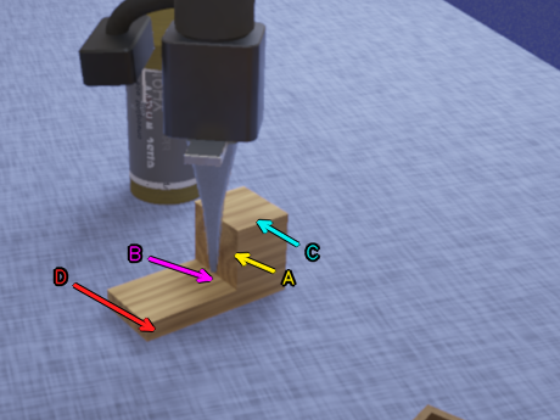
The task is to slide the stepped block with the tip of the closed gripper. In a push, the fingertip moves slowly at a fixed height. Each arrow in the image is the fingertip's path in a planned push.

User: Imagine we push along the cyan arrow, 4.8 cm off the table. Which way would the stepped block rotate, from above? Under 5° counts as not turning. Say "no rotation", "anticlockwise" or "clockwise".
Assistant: anticlockwise
